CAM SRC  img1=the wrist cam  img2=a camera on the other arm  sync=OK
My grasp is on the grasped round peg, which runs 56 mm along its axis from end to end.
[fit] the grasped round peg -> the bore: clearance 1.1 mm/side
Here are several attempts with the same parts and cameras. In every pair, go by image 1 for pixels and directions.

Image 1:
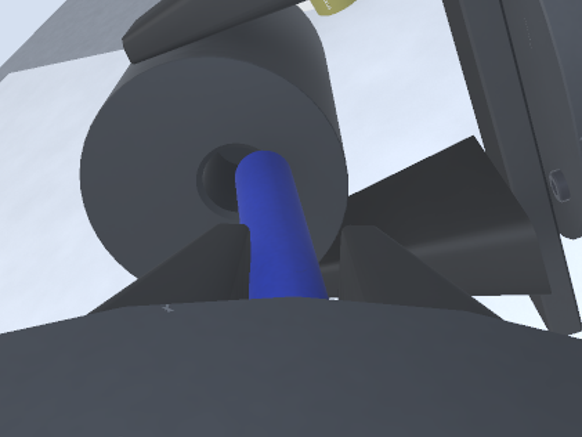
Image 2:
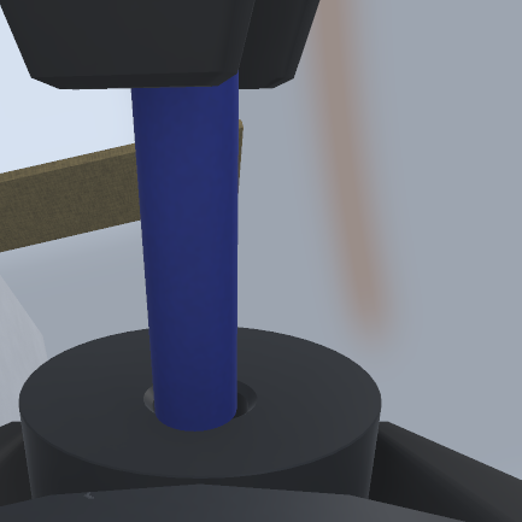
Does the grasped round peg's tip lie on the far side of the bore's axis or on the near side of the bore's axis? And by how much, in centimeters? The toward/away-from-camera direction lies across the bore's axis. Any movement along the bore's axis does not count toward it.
0.2 cm to the near side

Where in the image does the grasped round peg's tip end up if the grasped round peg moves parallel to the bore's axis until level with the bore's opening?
[263, 176]

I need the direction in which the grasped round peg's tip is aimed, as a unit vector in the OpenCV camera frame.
[-0.11, -0.49, 0.87]

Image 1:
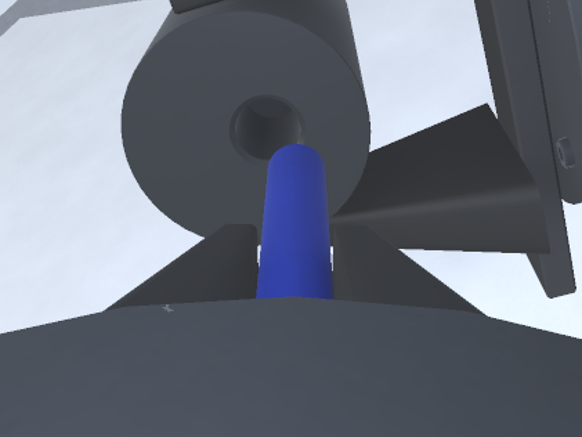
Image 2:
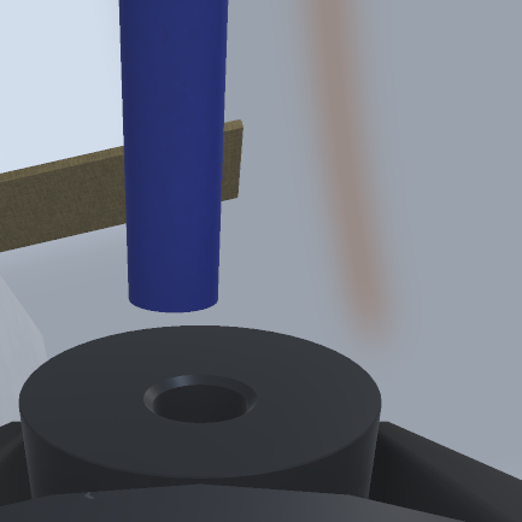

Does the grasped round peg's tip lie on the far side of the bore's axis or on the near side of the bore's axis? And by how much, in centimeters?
0.1 cm to the far side

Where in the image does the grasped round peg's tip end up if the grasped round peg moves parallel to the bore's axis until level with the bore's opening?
[297, 138]

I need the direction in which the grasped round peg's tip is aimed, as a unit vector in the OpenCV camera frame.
[0.01, -0.52, 0.85]

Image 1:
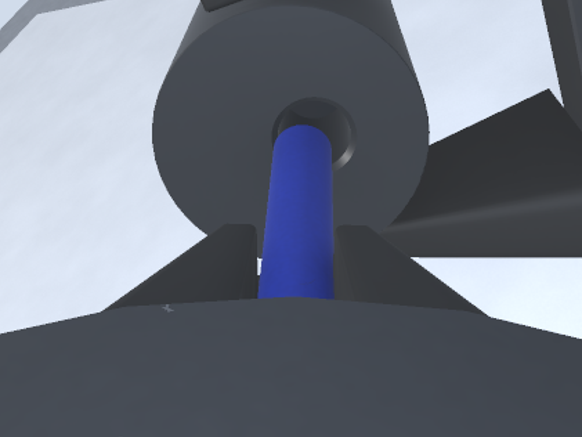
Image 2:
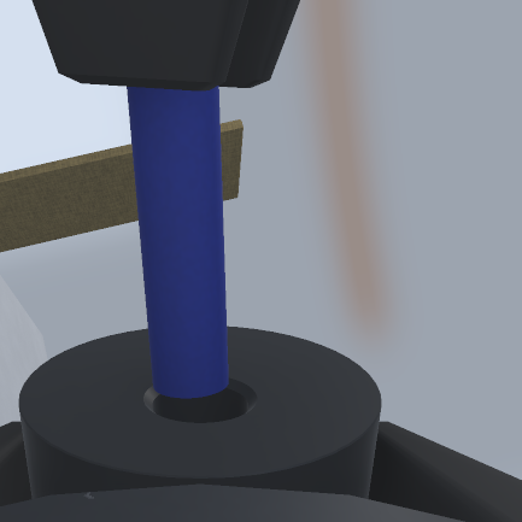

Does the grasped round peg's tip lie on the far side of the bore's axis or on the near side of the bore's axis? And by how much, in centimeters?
0.2 cm to the far side

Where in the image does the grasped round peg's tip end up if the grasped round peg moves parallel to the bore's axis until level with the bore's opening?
[302, 149]

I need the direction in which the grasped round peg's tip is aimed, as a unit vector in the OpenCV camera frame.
[0.03, -0.61, 0.79]

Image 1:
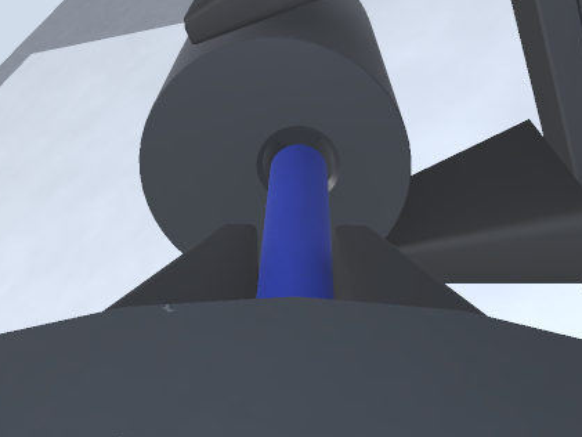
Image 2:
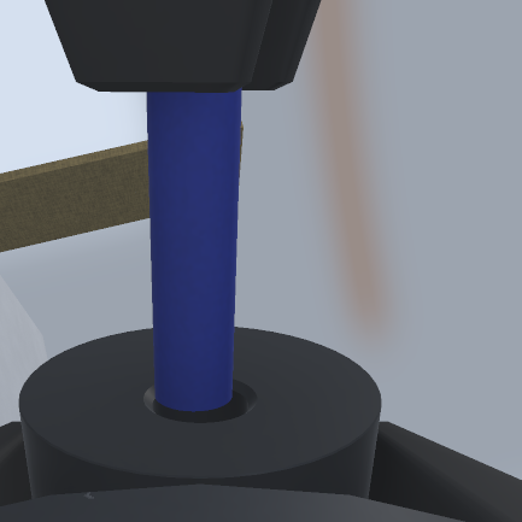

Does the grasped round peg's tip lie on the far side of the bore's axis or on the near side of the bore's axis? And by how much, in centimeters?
0.1 cm to the far side

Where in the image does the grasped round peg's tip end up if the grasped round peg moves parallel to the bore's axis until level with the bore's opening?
[298, 170]

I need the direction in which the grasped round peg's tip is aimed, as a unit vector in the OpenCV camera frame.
[0.02, -0.52, 0.86]

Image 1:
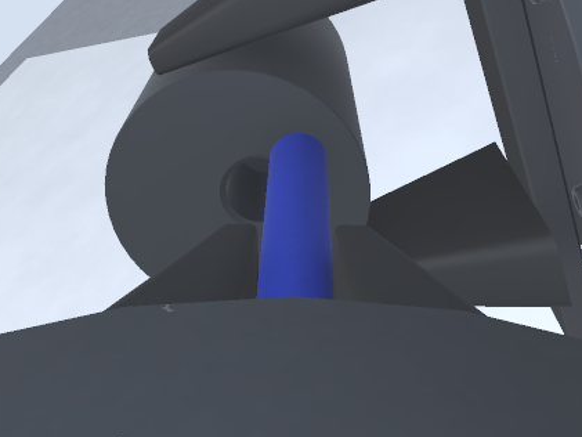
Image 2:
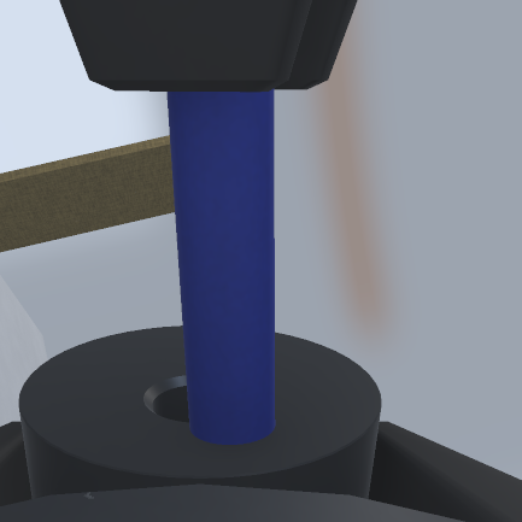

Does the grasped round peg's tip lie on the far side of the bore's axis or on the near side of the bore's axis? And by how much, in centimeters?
0.6 cm to the near side

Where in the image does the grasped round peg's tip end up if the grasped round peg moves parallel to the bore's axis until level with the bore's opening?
[298, 158]

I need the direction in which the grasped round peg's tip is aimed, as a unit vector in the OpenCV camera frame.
[0.02, -0.57, 0.82]

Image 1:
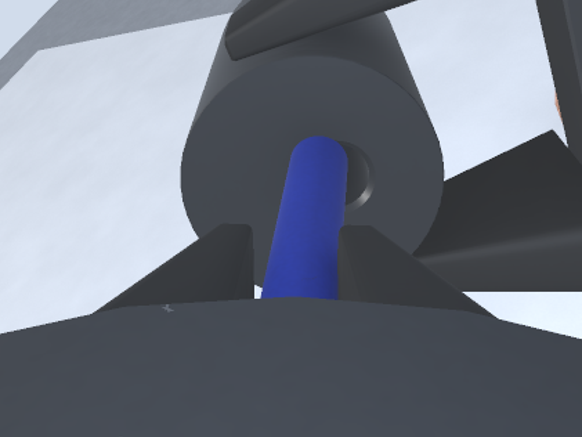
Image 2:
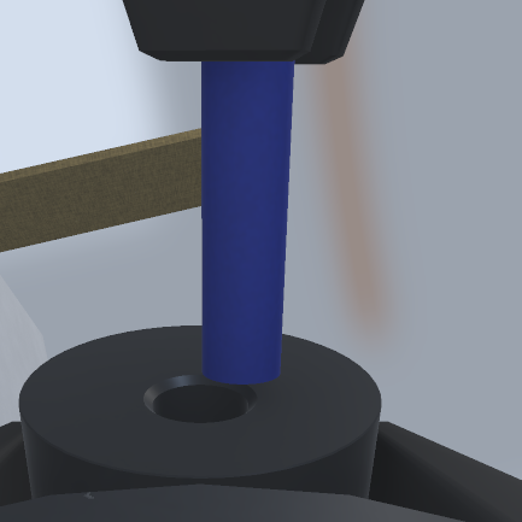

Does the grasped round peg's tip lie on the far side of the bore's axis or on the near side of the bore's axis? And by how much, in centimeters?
0.4 cm to the near side

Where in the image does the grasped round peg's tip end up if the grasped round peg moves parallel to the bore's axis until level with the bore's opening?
[318, 155]

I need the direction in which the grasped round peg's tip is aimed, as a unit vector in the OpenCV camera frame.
[0.10, -0.56, 0.83]
